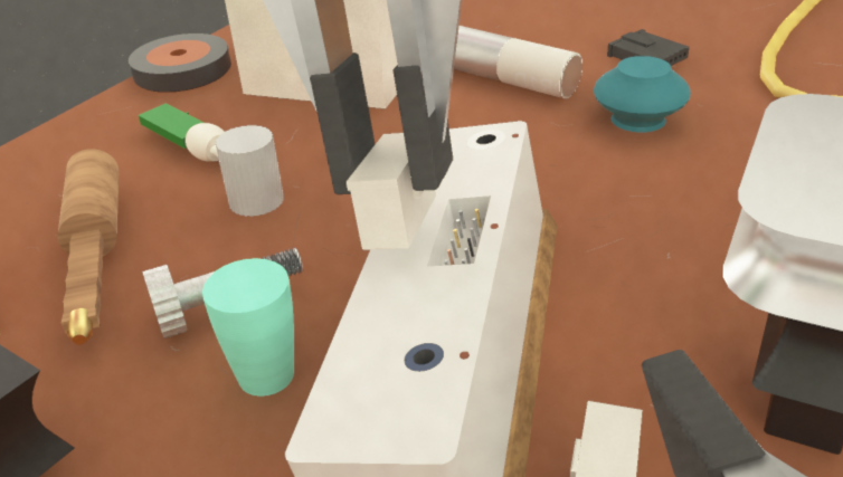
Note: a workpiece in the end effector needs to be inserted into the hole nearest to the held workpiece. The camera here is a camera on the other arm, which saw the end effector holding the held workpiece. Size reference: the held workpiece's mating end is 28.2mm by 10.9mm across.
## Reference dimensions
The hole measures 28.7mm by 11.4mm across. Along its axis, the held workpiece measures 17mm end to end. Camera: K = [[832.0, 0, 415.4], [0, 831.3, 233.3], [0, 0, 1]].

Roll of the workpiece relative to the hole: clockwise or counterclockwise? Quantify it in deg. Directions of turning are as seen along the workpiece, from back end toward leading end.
0°
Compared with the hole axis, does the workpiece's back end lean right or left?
right
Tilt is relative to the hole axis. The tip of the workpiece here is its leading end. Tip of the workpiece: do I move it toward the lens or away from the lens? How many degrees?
Away from the lens, 7°
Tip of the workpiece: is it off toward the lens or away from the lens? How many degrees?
Toward the lens, 7°
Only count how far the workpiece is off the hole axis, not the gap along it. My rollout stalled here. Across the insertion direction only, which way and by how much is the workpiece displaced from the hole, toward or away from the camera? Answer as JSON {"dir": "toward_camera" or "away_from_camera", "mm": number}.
{"dir": "toward_camera", "mm": 2.0}
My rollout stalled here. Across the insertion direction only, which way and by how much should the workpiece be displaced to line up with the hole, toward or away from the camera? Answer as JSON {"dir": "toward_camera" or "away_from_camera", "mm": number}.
{"dir": "away_from_camera", "mm": 2.0}
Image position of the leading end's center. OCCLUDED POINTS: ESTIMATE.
(401, 222)
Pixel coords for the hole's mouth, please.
(460, 229)
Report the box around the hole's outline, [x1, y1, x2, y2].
[426, 195, 491, 266]
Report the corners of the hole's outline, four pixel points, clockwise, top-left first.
(448, 199), (491, 195), (474, 263), (426, 266)
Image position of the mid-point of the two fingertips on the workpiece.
(395, 177)
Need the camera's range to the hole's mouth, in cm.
20.3 cm
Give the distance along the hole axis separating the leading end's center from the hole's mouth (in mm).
7.6
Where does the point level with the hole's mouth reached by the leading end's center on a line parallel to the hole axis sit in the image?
(409, 247)
